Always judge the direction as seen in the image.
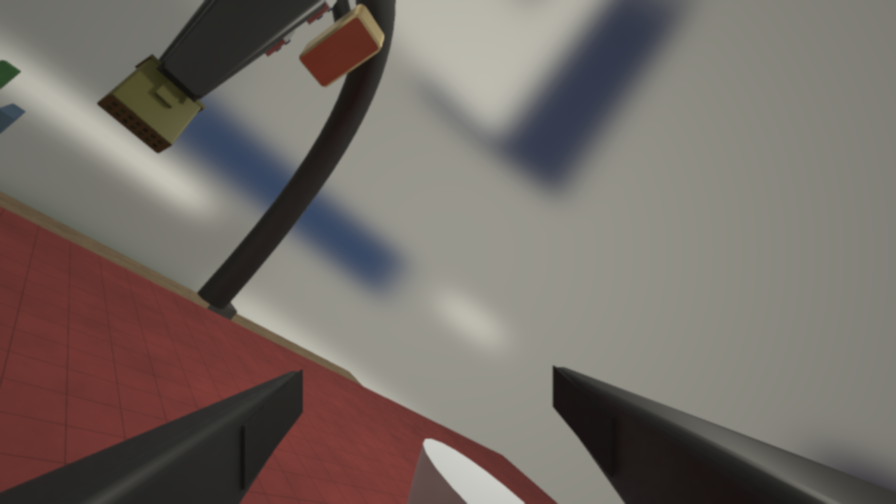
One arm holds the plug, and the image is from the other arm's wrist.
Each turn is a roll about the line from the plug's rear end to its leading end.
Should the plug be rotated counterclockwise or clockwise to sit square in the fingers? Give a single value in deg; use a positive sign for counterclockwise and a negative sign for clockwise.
5
